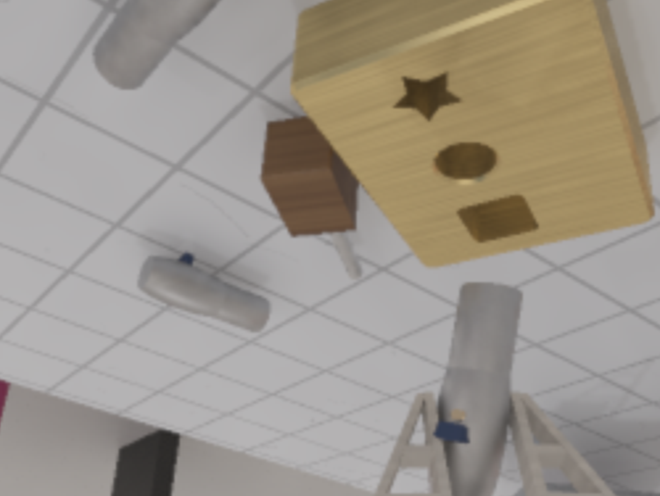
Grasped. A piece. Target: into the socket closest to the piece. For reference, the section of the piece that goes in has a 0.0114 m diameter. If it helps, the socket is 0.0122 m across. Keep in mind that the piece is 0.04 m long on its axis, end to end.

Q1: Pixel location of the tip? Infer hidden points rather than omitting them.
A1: [491, 289]
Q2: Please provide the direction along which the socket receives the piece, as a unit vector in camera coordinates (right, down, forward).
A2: [0.09, -0.91, 0.41]
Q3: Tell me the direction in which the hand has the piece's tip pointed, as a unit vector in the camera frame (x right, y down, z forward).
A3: [0.17, -0.98, 0.08]
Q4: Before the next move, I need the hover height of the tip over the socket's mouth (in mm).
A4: 29 mm
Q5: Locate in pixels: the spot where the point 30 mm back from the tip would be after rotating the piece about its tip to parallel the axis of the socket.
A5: [495, 442]
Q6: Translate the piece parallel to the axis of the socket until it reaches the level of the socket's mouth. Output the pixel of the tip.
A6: [488, 161]
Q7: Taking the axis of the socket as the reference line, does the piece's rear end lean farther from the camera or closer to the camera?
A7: farther
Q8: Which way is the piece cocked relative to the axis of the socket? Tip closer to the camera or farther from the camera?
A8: closer
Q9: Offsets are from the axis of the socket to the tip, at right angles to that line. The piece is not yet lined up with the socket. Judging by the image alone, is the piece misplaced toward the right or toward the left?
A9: Toward the right
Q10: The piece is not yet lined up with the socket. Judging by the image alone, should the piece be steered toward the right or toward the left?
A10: Toward the left
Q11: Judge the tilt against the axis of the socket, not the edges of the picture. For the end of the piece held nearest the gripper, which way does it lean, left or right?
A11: left
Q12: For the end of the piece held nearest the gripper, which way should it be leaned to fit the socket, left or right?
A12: right
